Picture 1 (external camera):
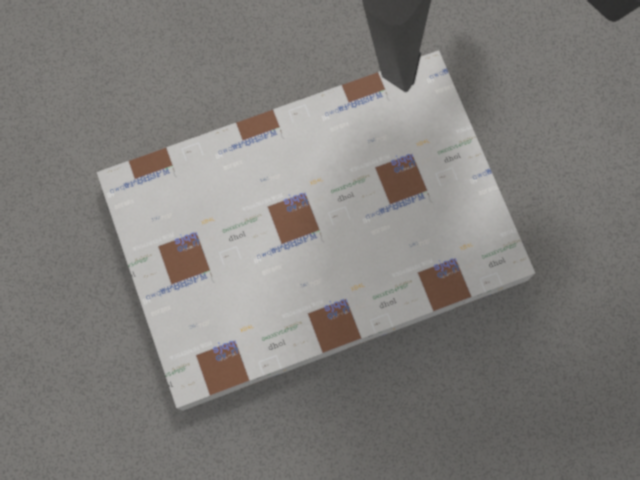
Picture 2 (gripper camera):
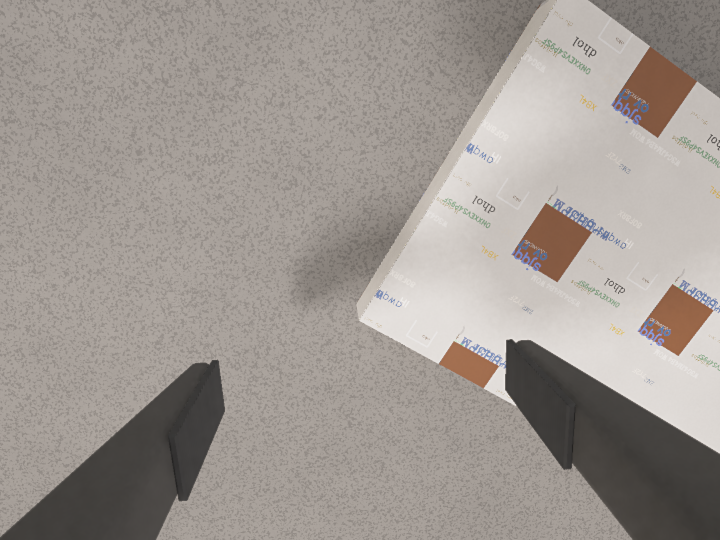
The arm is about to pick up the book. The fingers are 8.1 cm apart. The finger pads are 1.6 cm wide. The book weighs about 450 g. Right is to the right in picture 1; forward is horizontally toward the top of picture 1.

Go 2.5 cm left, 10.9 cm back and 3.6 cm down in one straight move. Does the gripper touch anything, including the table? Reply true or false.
false
